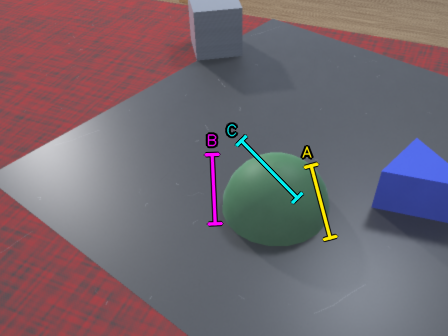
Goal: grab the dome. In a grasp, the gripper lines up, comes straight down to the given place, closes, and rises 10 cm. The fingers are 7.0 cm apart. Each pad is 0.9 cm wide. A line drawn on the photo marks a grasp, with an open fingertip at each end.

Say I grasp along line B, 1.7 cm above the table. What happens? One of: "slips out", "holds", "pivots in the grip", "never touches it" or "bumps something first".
never touches it
